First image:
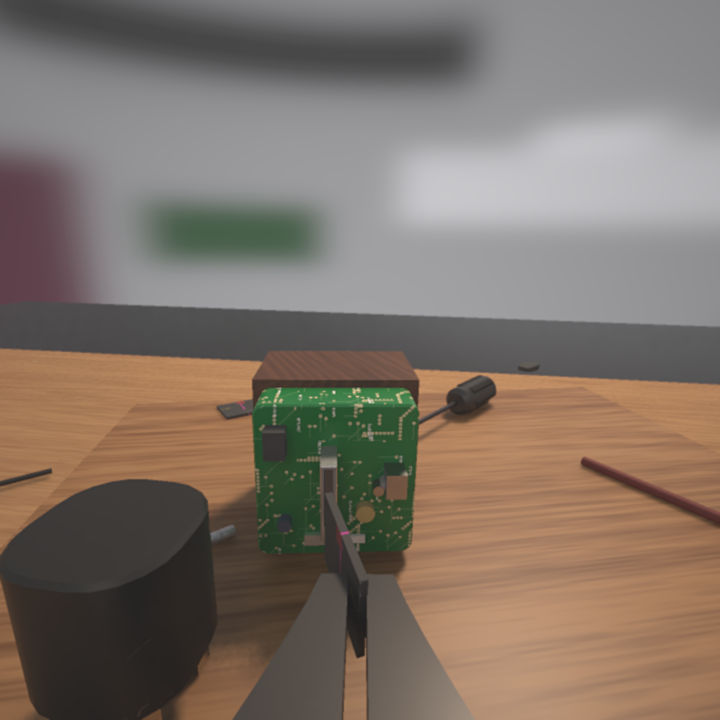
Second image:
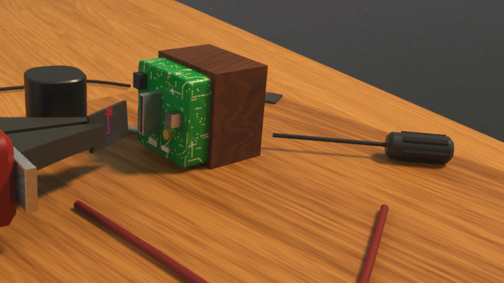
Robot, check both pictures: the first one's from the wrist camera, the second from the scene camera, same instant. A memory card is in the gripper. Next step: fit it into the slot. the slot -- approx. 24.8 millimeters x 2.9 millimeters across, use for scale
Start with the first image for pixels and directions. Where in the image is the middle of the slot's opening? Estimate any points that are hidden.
(328,504)

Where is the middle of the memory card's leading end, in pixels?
(328,526)

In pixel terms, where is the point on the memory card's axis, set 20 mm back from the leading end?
(347,579)

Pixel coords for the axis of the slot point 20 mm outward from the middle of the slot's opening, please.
(327,547)

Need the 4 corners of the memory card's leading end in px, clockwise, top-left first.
(324,493), (331,491), (331,557), (324,558)

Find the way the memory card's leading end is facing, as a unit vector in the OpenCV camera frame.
[-0.31, -0.33, 0.89]

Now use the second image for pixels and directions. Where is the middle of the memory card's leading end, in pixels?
(126,117)

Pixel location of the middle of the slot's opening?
(141,115)

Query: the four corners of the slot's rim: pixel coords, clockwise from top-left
(140,96), (142,97), (142,133), (139,132)

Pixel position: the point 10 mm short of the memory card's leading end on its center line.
(115,123)

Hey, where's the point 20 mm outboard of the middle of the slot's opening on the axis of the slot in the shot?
(113,120)

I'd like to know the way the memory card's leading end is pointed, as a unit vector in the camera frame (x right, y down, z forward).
[0.55, -0.34, 0.76]

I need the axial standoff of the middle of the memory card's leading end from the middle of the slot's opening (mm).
10.8

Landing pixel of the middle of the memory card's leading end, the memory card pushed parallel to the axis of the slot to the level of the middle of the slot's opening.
(141,115)

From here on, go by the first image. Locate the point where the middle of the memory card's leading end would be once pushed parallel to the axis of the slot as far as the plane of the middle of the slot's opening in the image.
(328,504)

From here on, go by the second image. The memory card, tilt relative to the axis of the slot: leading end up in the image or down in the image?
up

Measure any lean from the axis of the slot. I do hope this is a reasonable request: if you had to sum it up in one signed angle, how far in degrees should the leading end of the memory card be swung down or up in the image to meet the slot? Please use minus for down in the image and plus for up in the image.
-10.2°

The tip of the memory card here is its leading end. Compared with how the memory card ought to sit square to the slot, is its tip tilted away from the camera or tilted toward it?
Away from the camera
